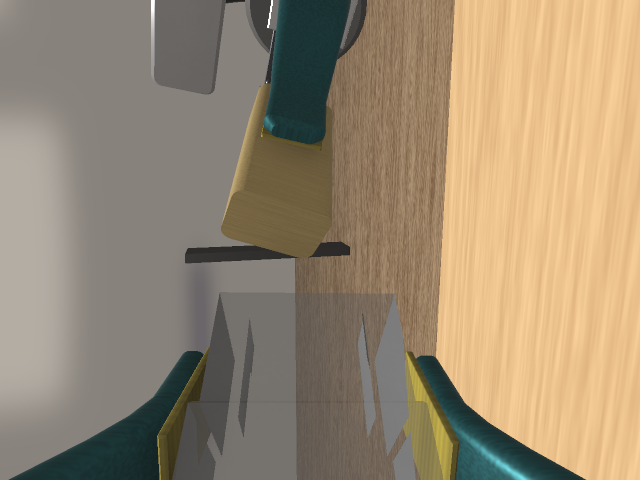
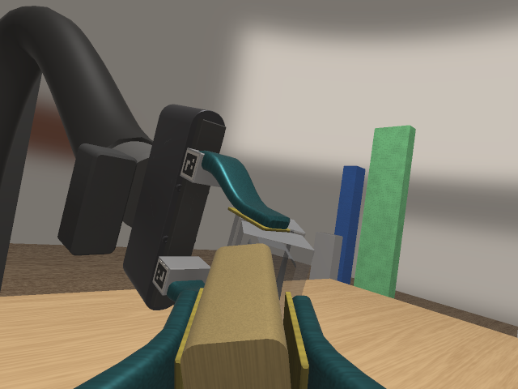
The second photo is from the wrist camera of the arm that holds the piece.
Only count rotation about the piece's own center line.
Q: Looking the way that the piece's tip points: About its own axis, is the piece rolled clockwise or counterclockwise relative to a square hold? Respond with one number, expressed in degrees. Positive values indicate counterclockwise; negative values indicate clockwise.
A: 8
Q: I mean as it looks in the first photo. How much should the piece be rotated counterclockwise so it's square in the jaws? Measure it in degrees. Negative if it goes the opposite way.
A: 8
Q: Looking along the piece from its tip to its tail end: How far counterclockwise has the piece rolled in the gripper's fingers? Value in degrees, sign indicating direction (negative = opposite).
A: -8
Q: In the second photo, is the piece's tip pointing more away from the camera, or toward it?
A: away
